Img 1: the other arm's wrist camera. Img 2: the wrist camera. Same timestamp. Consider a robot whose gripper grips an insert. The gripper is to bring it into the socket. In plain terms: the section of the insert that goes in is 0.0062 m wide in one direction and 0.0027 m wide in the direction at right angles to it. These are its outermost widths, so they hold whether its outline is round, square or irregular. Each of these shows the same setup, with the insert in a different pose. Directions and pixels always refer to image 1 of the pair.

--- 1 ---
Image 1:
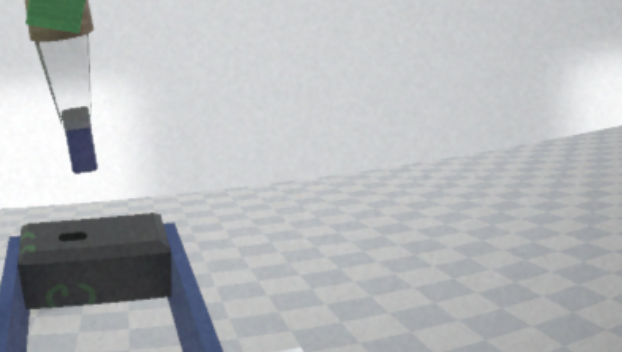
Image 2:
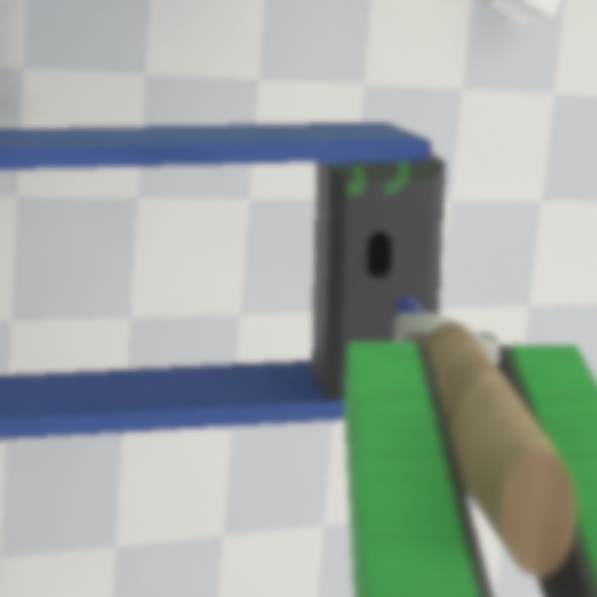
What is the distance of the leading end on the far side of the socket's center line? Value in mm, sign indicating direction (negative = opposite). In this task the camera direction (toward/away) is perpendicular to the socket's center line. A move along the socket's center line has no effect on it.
0.2
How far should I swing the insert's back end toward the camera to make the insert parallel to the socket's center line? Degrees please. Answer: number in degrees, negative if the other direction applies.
-4
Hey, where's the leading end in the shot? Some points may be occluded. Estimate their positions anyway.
(85, 170)
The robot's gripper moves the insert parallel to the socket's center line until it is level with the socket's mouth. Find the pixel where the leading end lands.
(90, 234)

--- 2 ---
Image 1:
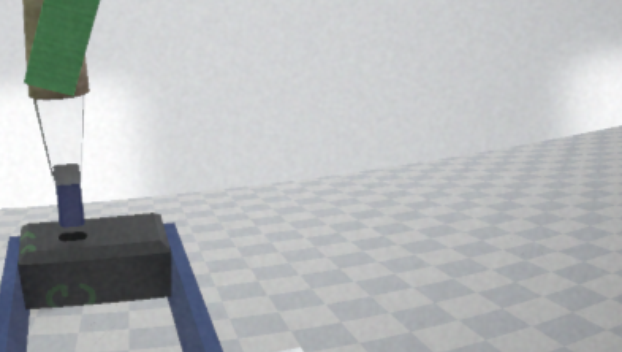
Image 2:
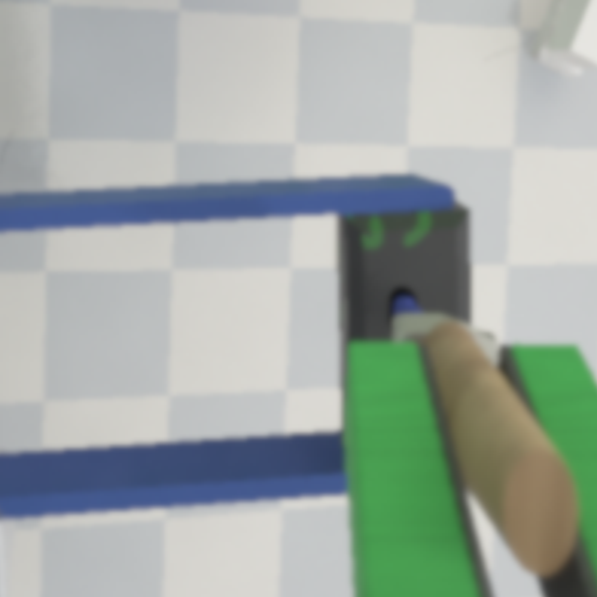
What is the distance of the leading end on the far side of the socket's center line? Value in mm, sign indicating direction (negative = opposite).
-0.3
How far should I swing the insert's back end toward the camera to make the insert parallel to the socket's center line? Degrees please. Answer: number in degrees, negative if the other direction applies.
0
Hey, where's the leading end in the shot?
(72, 223)
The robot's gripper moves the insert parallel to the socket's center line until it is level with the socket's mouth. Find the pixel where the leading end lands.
(73, 236)

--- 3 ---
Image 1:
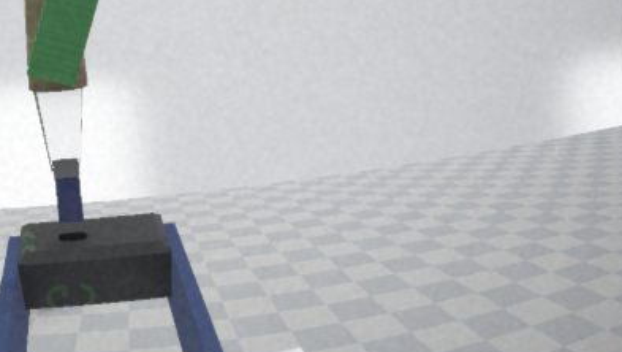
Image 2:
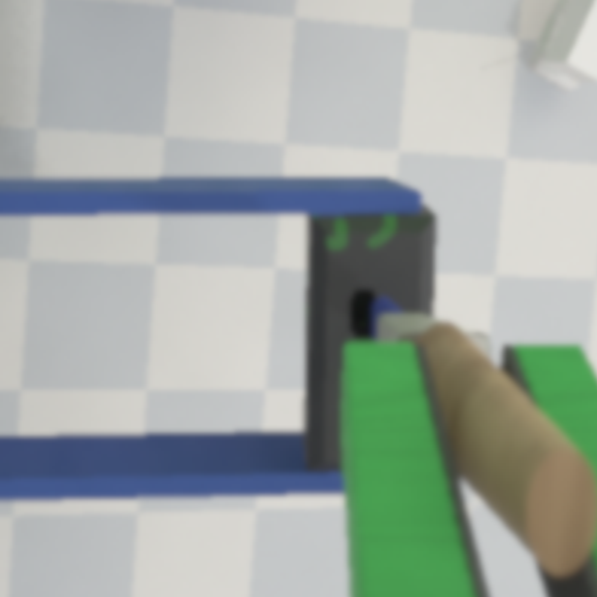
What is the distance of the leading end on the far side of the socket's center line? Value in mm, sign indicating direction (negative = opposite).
2.2
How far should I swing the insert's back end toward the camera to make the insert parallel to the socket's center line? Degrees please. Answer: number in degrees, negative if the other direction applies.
5
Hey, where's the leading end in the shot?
(71, 219)
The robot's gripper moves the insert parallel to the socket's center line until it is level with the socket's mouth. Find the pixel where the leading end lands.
(72, 231)

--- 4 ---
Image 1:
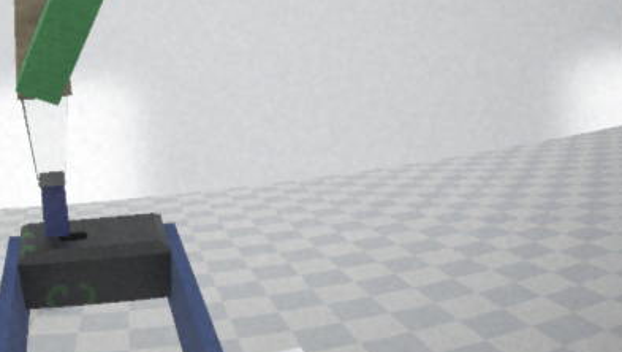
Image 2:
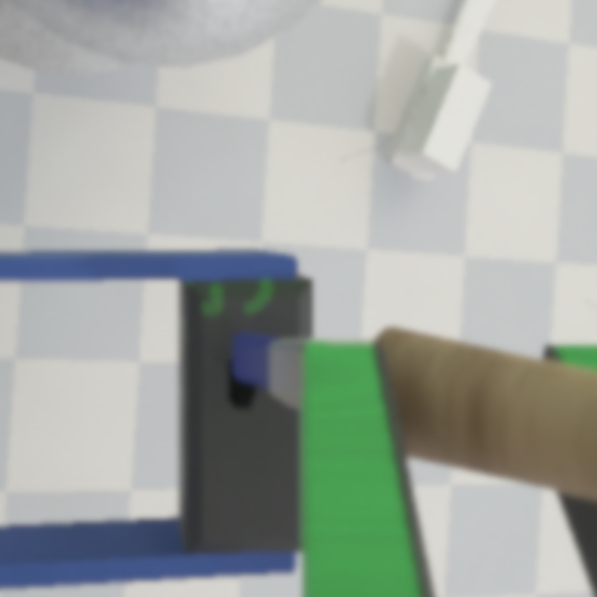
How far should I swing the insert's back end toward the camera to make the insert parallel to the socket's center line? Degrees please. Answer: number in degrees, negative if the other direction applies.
22
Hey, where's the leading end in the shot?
(57, 235)
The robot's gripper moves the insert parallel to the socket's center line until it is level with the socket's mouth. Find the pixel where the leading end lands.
(57, 237)
